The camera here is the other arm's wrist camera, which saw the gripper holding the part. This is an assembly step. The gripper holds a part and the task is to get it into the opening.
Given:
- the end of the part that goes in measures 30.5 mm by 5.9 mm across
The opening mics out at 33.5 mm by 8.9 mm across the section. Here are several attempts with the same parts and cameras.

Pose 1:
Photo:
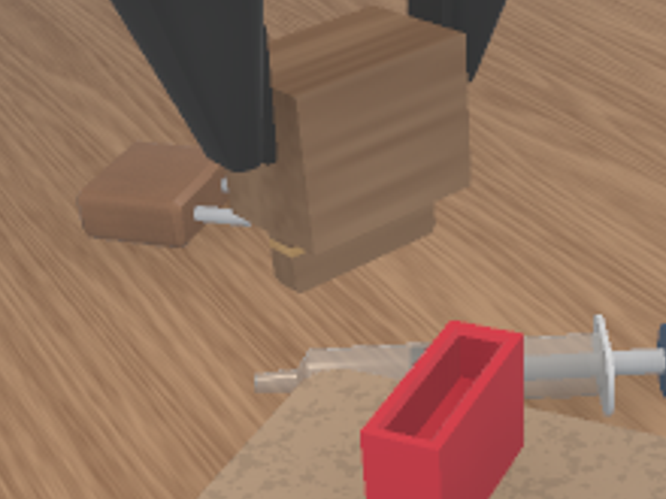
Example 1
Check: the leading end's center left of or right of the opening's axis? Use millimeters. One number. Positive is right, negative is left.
-14.0

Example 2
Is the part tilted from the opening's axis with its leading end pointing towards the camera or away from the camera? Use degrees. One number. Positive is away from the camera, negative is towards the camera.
-1.4

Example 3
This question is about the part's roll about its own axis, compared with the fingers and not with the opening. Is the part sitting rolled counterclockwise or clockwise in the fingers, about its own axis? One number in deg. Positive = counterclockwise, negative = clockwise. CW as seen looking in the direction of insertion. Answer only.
-0.6

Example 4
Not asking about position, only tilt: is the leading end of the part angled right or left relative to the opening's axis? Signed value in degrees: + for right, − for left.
0.5
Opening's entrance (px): (445, 380)
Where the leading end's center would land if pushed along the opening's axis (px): (369, 388)

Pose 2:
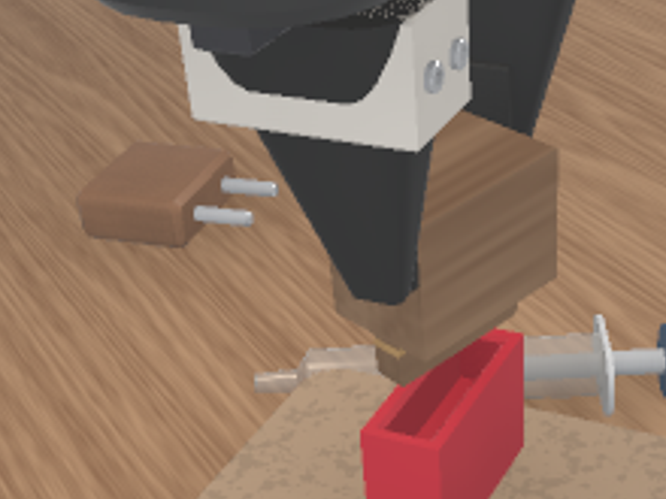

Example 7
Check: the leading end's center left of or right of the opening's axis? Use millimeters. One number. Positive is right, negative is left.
1.1

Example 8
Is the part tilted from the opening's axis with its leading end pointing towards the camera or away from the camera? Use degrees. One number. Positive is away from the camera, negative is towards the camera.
3.3

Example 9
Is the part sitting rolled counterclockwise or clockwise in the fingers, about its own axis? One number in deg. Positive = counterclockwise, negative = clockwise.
-20.6

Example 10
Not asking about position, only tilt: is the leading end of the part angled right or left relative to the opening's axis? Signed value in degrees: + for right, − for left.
0.6
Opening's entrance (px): (445, 380)
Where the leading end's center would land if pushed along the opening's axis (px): (450, 370)

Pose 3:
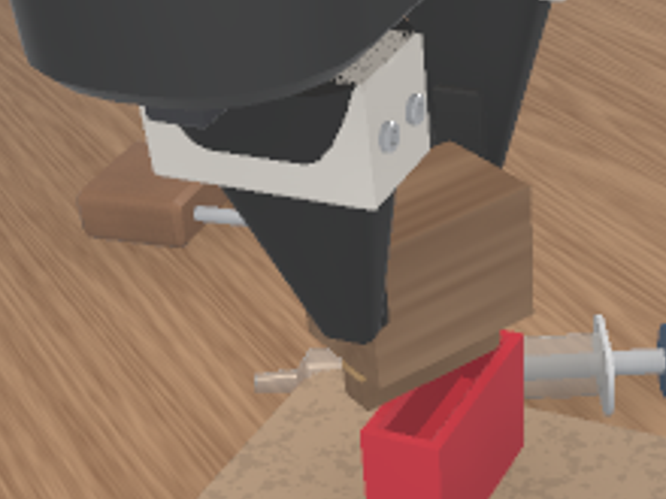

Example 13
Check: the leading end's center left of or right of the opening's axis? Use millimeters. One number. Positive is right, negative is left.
-3.6

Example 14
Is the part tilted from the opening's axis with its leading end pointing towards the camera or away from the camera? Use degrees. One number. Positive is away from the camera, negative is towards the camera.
2.3

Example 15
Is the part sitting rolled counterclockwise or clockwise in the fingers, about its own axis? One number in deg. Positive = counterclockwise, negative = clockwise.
-29.5

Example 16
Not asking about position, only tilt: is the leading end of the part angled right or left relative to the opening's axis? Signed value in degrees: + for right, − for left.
1.3
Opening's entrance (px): (445, 380)
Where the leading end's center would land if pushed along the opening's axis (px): (425, 380)

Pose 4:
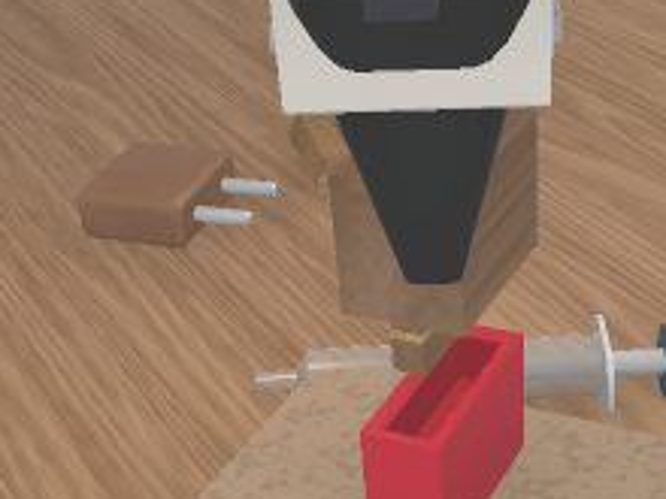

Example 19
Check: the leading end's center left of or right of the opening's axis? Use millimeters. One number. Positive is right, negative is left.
0.4

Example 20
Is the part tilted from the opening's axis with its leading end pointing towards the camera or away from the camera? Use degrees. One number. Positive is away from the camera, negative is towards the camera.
-0.2

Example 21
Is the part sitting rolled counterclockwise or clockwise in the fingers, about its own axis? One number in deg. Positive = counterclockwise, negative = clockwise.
-21.7

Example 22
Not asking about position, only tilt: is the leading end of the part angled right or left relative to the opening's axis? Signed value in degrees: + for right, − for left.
0.2
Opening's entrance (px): (445, 380)
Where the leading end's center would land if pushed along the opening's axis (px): (447, 379)

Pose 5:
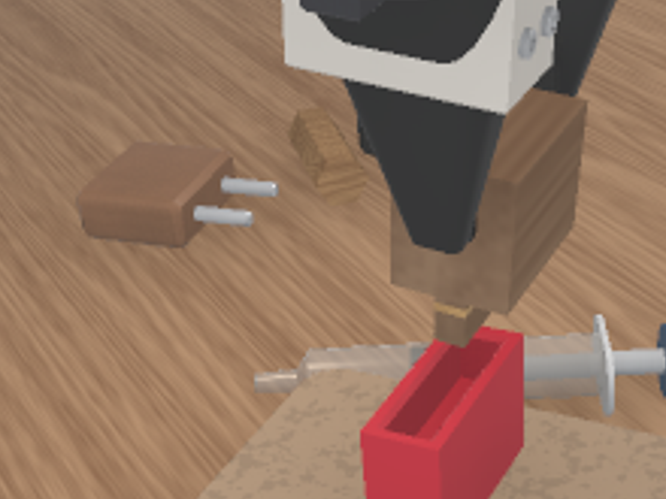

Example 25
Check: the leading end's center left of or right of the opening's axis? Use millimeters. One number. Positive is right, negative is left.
7.2

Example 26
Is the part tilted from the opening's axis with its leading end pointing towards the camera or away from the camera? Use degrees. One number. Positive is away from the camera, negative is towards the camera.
3.0

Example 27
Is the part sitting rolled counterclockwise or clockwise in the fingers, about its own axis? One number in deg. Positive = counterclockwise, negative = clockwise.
0.0

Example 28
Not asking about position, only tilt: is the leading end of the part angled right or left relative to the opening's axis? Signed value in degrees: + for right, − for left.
-4.3
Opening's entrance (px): (445, 380)
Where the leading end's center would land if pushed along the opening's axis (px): (482, 336)

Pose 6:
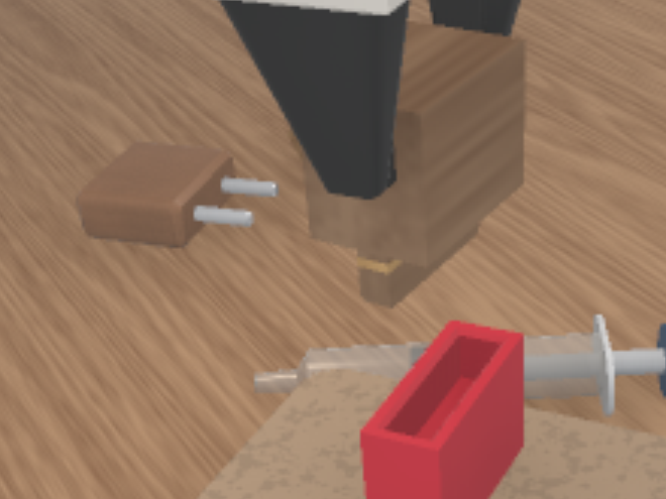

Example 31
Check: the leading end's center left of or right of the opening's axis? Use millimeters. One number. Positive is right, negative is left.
-3.1

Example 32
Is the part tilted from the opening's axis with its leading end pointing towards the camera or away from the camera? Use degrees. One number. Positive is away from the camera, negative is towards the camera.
-0.6

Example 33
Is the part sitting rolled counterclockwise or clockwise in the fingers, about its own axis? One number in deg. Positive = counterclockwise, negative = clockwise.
-6.0

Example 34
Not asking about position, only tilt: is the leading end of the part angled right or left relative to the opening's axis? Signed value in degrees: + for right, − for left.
-0.6
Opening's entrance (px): (445, 380)
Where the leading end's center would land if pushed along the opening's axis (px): (428, 374)

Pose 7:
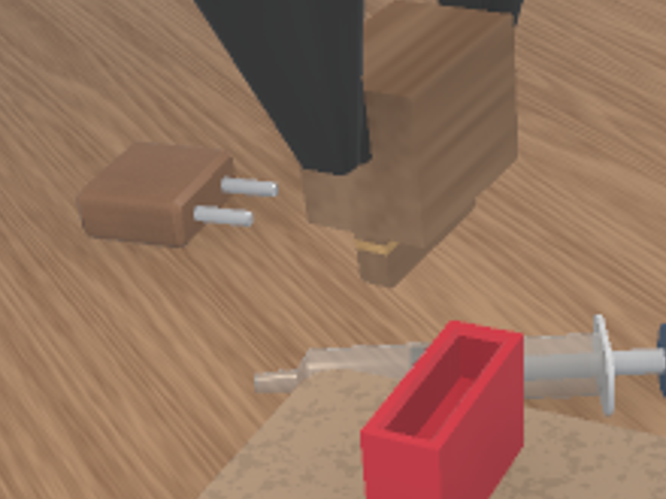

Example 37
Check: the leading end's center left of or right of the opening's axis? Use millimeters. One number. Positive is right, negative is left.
-3.2

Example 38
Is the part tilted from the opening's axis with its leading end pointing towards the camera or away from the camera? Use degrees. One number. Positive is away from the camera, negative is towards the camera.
1.4

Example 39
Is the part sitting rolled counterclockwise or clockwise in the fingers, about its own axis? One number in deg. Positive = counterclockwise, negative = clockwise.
3.1

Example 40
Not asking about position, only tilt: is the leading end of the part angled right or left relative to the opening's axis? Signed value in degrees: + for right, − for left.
1.7
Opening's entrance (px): (445, 380)
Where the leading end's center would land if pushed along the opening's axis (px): (426, 361)

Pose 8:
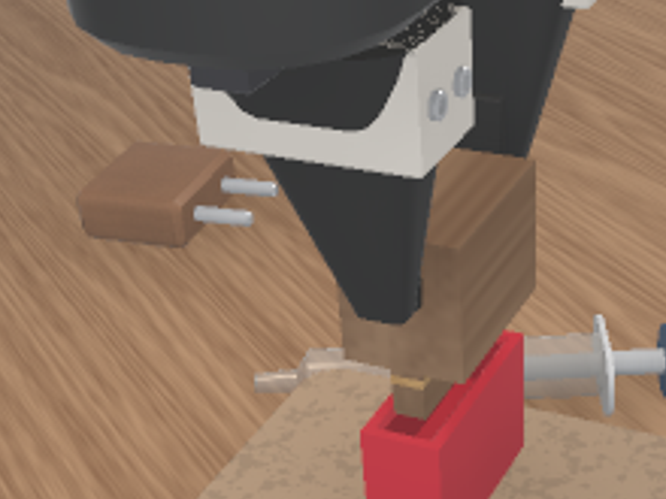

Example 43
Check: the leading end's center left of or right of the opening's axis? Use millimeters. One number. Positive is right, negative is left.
0.0

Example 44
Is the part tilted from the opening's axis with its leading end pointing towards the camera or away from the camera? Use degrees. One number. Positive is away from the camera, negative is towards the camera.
0.0

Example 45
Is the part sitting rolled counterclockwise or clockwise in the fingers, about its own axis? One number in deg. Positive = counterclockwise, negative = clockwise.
0.0

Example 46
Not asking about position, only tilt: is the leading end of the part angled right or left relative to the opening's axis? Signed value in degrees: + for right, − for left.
0.0
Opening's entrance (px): (445, 380)
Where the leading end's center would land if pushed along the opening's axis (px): (445, 380)
